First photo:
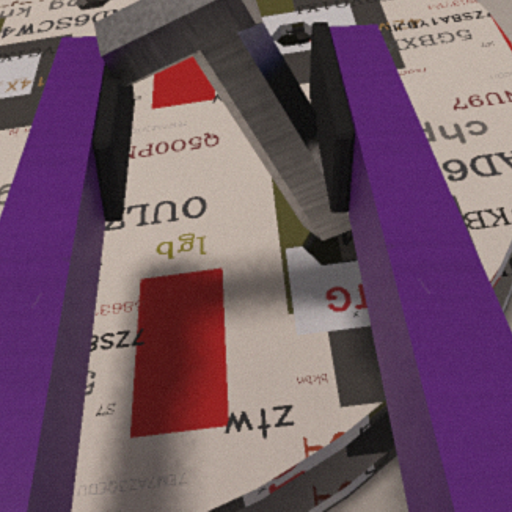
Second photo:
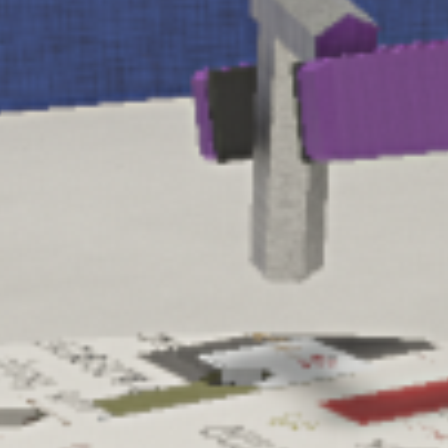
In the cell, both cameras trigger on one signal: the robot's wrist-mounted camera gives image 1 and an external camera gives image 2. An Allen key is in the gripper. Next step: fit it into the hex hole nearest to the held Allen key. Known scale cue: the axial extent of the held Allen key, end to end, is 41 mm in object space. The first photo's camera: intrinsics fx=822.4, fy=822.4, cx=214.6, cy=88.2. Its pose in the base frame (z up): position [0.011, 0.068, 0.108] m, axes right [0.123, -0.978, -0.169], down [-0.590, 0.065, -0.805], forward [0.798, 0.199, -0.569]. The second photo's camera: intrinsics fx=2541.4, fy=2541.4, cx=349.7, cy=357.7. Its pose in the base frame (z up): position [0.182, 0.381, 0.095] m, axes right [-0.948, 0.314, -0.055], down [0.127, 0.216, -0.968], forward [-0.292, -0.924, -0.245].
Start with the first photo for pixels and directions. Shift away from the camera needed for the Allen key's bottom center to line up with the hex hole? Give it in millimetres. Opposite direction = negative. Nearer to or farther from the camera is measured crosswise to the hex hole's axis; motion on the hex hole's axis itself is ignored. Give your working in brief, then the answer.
The first photo: bottom at (336, 216), hex hole at (335, 241)
The second photo: bottom at (286, 267), hex hole at (237, 377)
Let g be the gap along the axis, d the offset away from the first photo's camera, and s the offset to the right in the first photo
s ≈ 0.7 mm
In the first photo it looks 3.4 mm out along the axis: 0.69 g + 0.72 d = 3.4
In the second photo it looks 13.5 mm out along the axis: 0.97 g - 0.09 d + 0.23 s = 13.5
Solving: g = 13.0 mm, d = -7.8 mm
=> 7.8
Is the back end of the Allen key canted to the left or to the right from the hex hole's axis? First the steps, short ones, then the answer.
Bottom at (336, 216)
30 mm back along its center line: (234, 50)
If it were straight, that would be at (314, 31)
The difference has a component of 82.7 px to the left
At about 8.49 px/mm, that's 82.7 / 8.49 = 9.7 mm
Its back end leans asin(9.7 / 30) = 19° that way, so its bottom points to the right
=> left
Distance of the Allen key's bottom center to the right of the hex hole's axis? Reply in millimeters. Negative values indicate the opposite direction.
0.7
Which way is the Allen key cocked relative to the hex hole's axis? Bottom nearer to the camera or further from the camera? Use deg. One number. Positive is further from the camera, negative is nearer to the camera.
-1
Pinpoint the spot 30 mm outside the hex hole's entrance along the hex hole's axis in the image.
(315, 84)
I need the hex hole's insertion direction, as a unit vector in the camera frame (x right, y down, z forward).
[0.17, 0.80, 0.57]
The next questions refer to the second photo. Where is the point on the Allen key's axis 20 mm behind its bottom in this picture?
(293, 128)
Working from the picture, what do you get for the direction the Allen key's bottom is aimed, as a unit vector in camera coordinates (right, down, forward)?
[-0.06, 0.85, 0.53]
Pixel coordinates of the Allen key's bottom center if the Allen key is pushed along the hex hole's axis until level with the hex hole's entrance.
(292, 366)
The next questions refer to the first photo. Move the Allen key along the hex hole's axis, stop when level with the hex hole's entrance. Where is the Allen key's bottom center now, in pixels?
(344, 280)
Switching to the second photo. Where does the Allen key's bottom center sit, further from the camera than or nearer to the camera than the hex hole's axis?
further
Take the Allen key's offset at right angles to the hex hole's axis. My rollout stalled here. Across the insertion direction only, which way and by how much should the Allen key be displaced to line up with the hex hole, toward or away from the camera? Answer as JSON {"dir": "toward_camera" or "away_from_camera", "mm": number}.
{"dir": "toward_camera", "mm": 3.4}
